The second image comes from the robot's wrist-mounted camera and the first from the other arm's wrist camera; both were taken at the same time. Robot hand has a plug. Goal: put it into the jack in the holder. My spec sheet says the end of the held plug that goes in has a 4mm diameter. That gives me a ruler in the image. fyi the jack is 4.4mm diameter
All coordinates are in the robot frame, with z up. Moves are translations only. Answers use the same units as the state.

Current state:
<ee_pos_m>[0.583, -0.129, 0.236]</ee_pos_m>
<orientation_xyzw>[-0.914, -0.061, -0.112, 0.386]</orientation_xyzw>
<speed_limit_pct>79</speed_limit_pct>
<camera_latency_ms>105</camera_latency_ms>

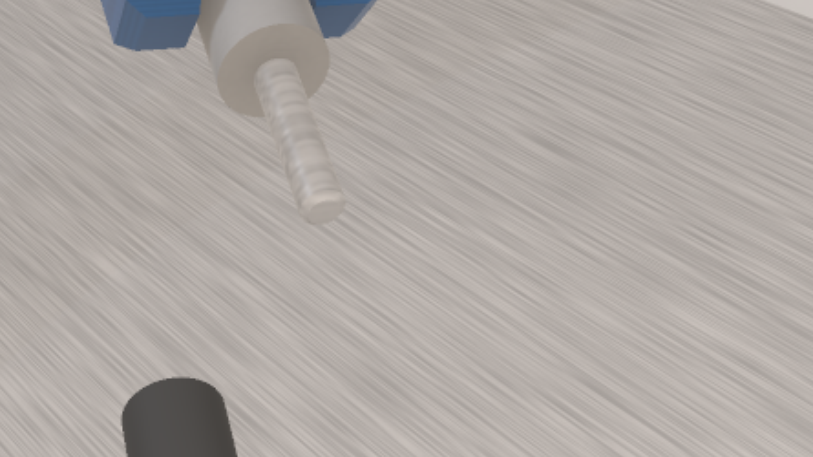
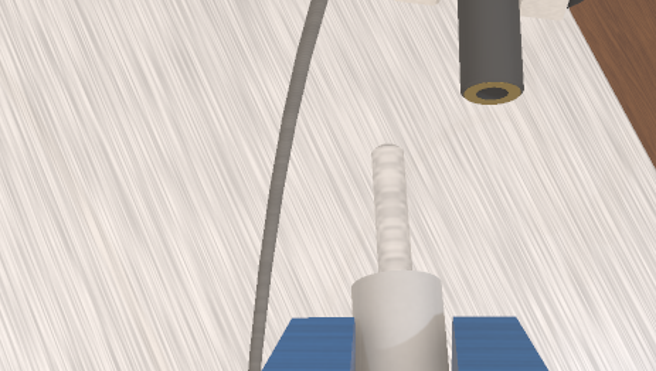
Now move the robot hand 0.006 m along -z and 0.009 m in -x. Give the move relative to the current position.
[-0.009, 0.000, -0.006]
